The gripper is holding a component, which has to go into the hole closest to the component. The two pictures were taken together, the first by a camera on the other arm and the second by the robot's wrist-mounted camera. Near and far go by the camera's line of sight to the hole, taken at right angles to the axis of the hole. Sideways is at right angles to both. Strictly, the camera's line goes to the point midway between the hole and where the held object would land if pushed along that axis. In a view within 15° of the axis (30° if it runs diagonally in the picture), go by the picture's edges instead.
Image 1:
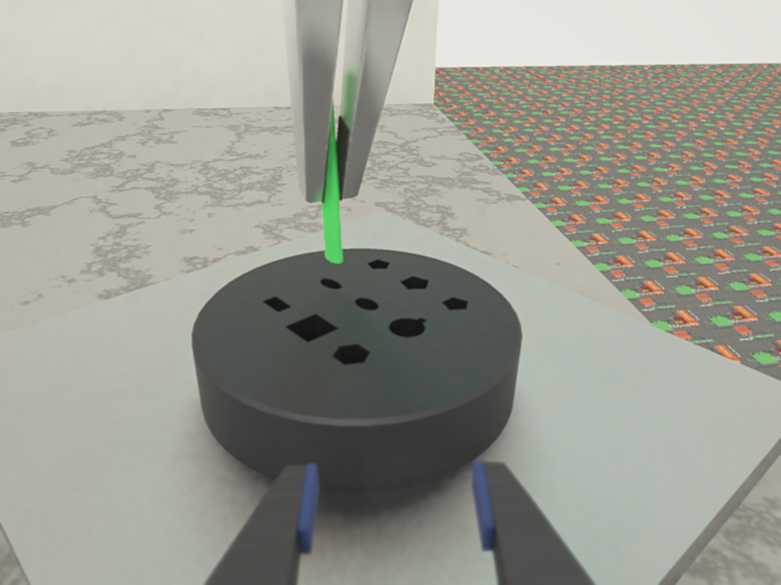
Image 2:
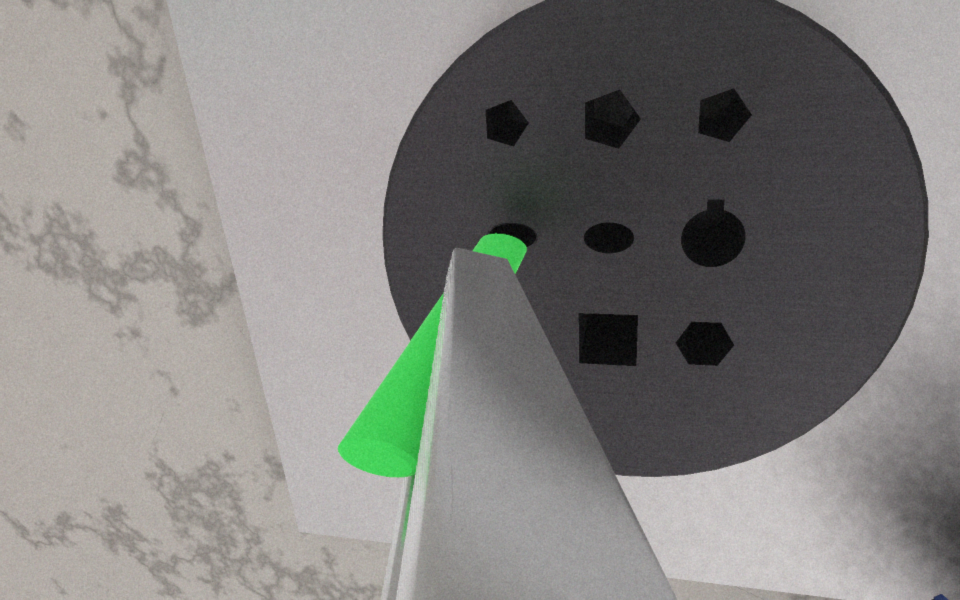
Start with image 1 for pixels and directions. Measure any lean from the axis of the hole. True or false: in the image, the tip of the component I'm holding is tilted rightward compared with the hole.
True
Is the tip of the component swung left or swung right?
It's swung right.
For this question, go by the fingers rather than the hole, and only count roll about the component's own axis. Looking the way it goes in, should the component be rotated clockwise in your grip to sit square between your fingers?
Yes
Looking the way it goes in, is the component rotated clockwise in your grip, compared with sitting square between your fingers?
No
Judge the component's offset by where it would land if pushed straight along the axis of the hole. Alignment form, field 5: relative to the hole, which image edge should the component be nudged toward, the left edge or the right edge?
Left edge
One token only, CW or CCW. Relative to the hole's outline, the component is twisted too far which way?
CW
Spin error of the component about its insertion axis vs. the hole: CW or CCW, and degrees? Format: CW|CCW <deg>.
CW 9
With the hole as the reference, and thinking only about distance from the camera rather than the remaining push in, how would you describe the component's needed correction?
Closer to the camera
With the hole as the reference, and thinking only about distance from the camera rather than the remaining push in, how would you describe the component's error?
Further from the camera than the target
